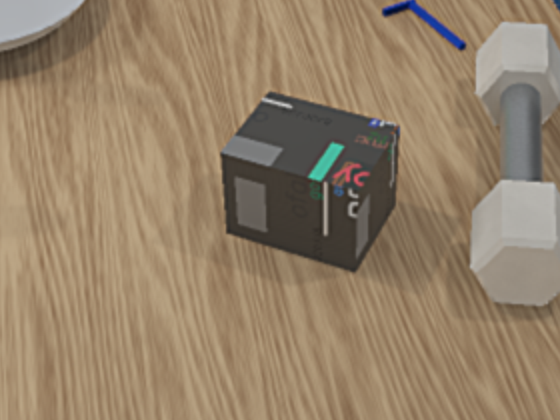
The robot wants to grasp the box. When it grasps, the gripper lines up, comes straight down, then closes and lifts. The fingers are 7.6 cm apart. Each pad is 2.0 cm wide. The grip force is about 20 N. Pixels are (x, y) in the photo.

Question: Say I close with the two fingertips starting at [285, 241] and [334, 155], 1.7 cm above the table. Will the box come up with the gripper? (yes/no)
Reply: yes
